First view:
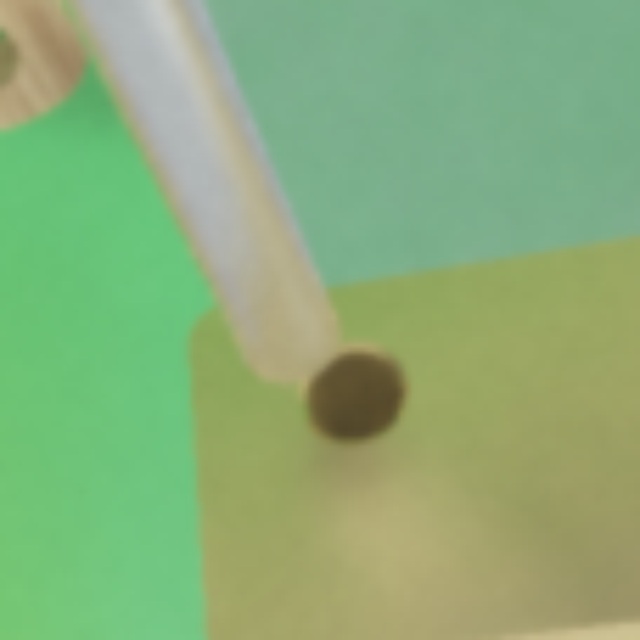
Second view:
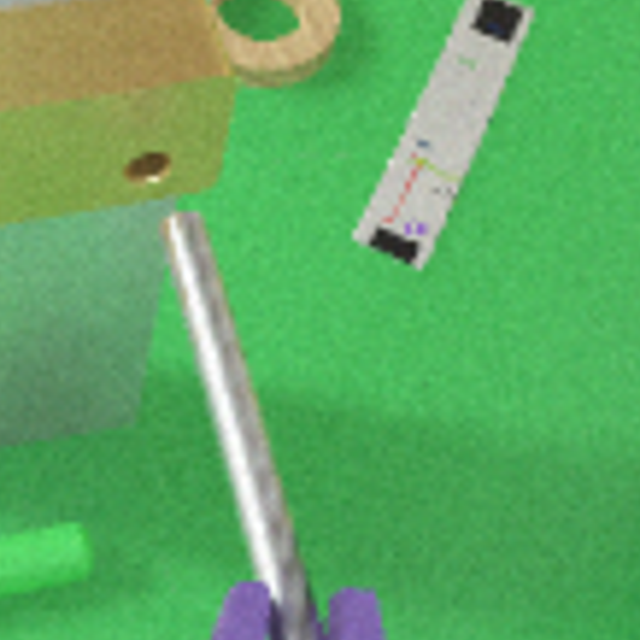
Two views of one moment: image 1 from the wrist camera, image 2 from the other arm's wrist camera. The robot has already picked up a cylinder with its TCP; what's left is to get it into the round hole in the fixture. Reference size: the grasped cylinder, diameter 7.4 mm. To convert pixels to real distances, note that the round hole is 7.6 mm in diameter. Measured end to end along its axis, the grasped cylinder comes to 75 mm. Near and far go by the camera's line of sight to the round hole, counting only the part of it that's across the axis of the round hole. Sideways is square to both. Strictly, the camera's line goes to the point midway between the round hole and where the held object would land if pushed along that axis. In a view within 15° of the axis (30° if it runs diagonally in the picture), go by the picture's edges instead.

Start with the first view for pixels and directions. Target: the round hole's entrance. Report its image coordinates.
(352, 393)
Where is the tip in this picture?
(290, 337)
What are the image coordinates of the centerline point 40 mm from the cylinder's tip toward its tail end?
(159, 57)
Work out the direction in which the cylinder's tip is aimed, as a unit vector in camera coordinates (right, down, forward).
[0.30, 0.41, 0.86]
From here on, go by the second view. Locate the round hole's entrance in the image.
(148, 168)
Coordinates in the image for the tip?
(181, 224)
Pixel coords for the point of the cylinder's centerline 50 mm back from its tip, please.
(264, 514)
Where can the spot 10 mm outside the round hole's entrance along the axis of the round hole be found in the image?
(163, 219)
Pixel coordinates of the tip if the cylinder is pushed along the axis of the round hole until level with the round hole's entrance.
(163, 165)
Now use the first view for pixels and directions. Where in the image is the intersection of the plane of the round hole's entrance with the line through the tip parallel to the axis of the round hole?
(320, 398)
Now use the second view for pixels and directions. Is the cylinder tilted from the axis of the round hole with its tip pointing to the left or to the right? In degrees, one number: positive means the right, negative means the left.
+1
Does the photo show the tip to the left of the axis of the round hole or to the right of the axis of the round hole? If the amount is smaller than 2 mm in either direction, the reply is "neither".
Right
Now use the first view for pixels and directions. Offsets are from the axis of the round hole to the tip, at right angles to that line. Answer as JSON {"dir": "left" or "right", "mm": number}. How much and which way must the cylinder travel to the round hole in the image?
{"dir": "right", "mm": 2}
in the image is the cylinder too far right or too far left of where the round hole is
too far left
